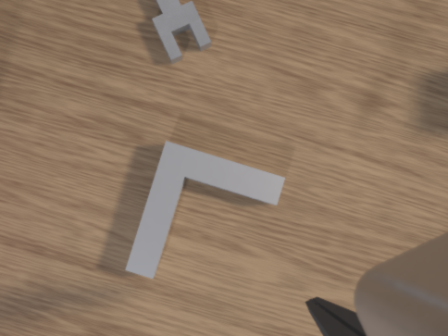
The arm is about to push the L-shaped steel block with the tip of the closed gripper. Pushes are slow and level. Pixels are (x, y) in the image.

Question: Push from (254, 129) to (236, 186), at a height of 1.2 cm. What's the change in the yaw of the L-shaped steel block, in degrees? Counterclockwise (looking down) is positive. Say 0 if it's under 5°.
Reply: -14
